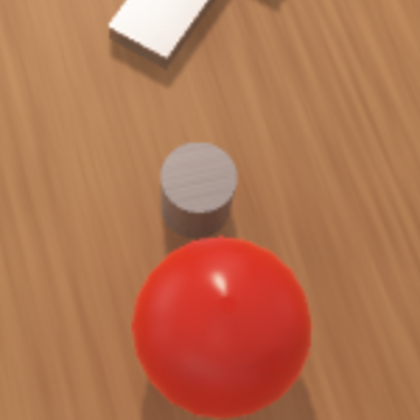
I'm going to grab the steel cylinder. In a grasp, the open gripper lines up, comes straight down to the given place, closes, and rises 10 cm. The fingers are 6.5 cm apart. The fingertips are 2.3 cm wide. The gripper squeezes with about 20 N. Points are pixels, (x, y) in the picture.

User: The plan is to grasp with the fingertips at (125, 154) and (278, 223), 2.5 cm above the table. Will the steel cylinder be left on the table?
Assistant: No
